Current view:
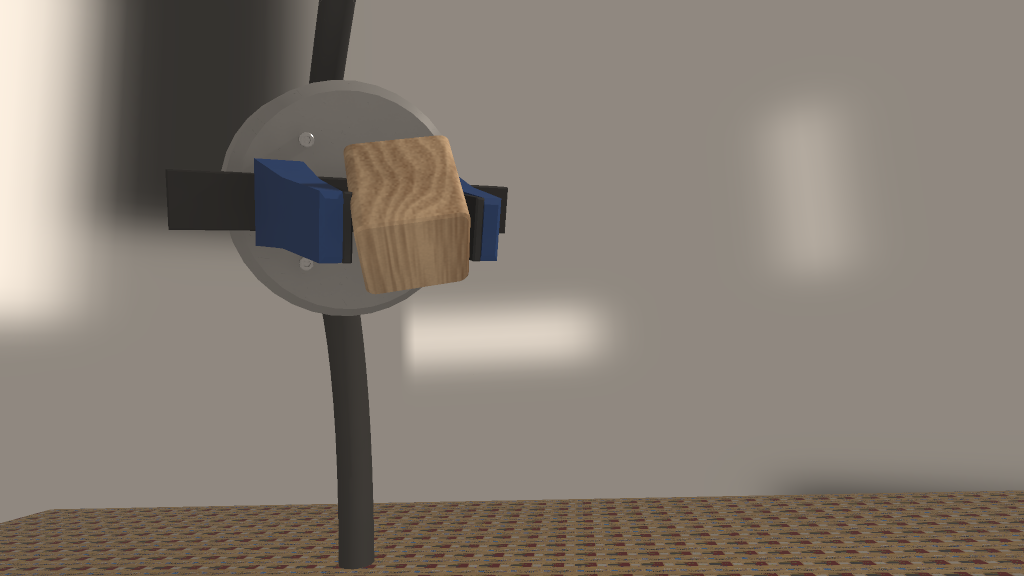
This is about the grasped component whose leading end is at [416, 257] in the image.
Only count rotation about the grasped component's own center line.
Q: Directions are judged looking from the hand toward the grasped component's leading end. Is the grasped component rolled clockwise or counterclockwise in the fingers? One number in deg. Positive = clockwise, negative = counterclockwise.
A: 17
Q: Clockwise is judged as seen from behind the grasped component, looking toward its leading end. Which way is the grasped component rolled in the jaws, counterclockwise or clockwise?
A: Clockwise
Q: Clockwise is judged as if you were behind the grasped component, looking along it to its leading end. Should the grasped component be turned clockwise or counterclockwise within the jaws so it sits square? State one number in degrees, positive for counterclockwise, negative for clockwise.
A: 17
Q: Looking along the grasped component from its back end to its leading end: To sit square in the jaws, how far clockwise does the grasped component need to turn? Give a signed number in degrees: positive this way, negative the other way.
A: -17
